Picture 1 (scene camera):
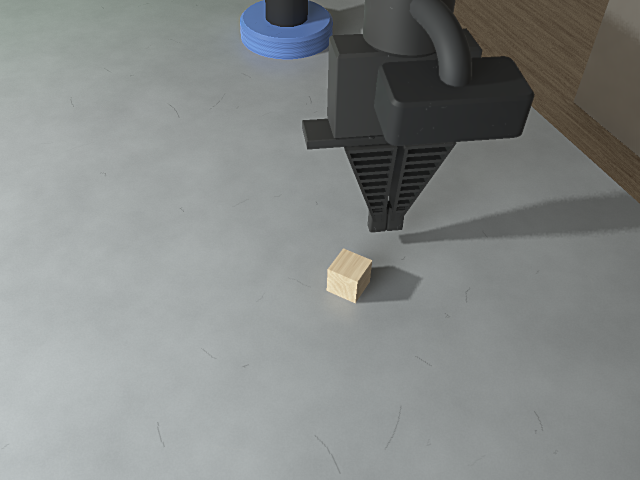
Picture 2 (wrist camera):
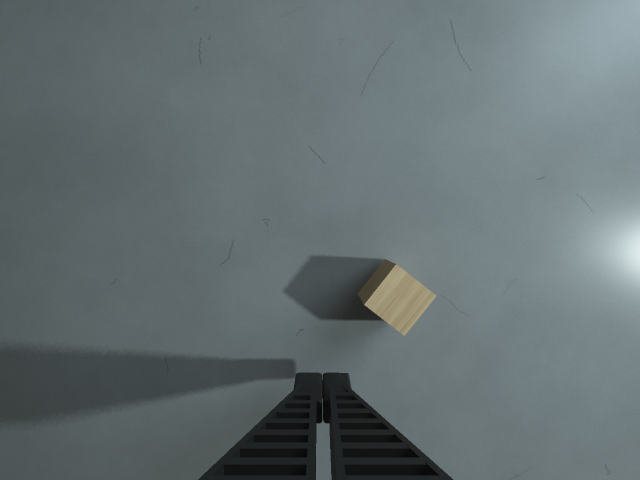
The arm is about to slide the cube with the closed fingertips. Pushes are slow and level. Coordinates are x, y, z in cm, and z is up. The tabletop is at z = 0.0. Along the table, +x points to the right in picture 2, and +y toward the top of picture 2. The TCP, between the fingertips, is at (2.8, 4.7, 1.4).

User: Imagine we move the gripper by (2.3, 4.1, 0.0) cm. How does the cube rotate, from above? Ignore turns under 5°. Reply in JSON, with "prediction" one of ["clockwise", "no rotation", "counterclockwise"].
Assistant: {"prediction": "clockwise"}
